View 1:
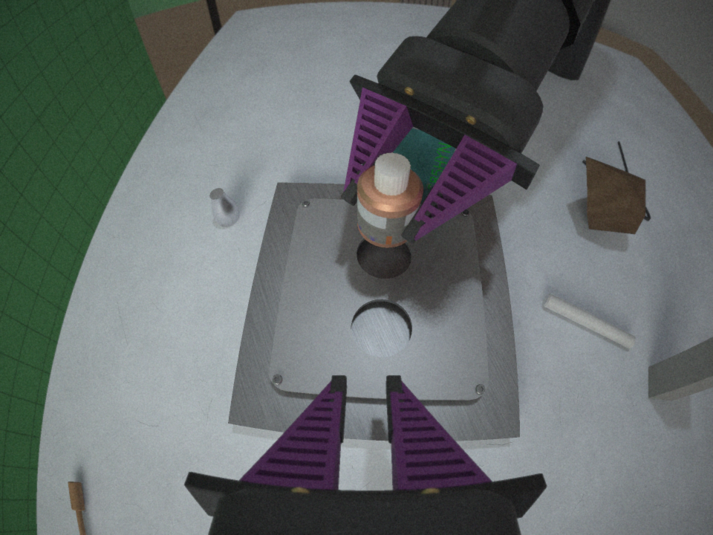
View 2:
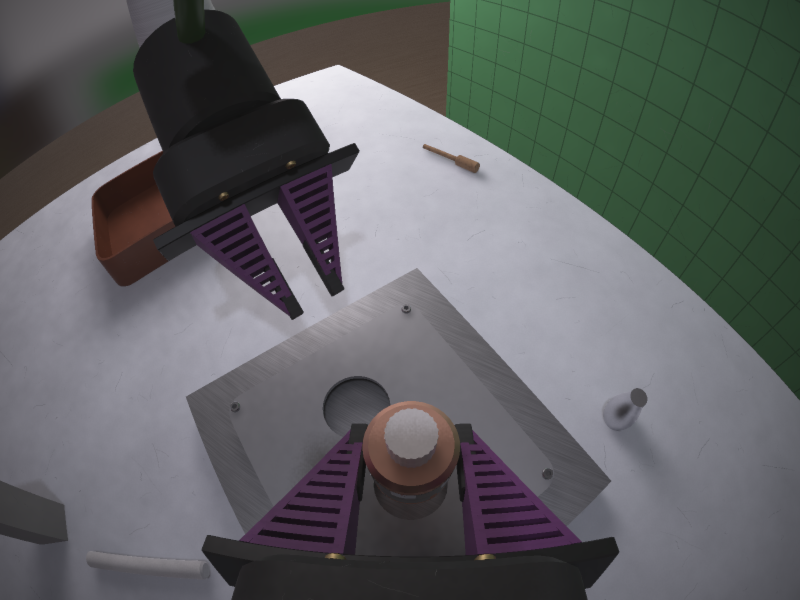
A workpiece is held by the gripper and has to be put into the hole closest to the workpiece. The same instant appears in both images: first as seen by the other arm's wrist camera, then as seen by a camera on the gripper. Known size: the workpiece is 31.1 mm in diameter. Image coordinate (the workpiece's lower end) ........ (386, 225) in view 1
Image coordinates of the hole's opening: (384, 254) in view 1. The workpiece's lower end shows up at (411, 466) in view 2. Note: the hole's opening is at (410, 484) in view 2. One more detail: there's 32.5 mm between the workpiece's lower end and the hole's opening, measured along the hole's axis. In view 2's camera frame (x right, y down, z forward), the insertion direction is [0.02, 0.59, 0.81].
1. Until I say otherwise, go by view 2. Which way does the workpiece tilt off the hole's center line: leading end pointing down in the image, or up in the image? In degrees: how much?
0 degrees

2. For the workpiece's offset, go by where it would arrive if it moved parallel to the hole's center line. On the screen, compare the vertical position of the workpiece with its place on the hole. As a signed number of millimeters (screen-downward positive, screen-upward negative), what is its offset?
-1.8 mm

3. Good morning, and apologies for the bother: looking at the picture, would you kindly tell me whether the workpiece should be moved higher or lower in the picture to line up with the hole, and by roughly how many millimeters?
Lower, by 1.8 mm
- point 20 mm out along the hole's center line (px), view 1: (386, 236)
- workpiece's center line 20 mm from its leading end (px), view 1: (388, 201)
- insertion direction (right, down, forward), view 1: [0.00, 0.48, 0.88]
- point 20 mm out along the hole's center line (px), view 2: (410, 476)
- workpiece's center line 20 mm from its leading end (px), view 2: (411, 454)
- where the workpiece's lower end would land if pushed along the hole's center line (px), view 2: (411, 480)
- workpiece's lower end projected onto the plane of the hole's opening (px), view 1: (382, 255)

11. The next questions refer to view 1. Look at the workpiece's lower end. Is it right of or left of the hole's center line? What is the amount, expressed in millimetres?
left, 1.0 mm

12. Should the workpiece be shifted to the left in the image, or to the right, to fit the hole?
It should be shifted to the right.
